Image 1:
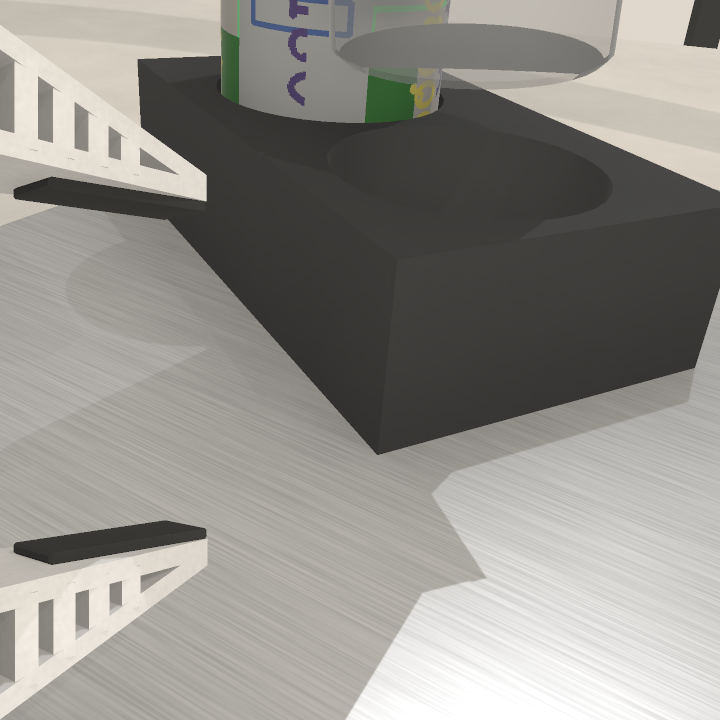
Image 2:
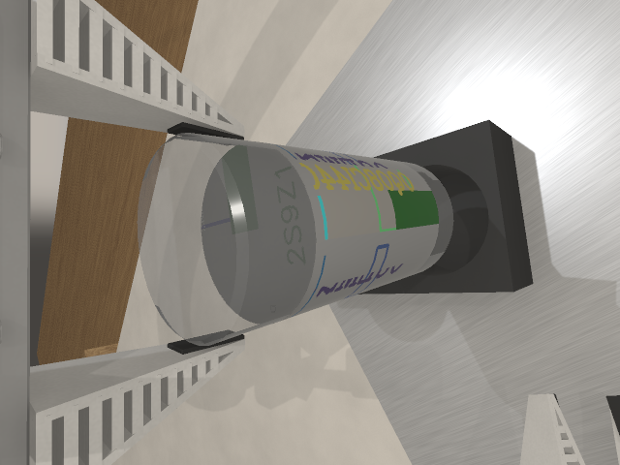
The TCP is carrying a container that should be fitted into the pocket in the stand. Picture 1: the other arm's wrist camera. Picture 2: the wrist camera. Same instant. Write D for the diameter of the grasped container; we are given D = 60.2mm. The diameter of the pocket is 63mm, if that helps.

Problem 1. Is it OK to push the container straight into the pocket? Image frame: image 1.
No. Swing the container's rear end 4 degrees to the right and 3 degrees further from the camera, pivoting on its leading end. Move the container 3.2 mm to the right and 5.7 mm nearer to the camera. Then push it straight in.
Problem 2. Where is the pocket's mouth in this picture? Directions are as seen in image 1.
(468, 166)
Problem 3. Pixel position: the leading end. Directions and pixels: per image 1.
(469, 52)
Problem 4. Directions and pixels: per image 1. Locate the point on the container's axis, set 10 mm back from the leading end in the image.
(472, 3)
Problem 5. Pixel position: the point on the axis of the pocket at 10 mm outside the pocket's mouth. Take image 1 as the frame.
(475, 122)
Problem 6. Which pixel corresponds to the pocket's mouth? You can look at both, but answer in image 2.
(429, 220)
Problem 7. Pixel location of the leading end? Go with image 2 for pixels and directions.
(398, 219)
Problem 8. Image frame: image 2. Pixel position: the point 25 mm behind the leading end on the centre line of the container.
(372, 222)
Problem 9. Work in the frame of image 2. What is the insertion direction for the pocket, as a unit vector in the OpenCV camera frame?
[0.69, 0.00, 0.72]
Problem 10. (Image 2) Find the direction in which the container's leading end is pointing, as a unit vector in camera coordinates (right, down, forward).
[0.69, -0.08, 0.72]
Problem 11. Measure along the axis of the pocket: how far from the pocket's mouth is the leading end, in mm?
23.1 mm
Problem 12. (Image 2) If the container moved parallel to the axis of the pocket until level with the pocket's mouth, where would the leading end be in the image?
(418, 220)
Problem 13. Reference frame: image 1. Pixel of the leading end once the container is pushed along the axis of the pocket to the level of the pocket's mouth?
(455, 157)
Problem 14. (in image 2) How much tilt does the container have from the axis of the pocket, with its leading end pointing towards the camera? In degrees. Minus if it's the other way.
-1
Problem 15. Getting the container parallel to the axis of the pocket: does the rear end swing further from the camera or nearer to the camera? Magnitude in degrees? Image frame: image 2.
Further, 1 degree
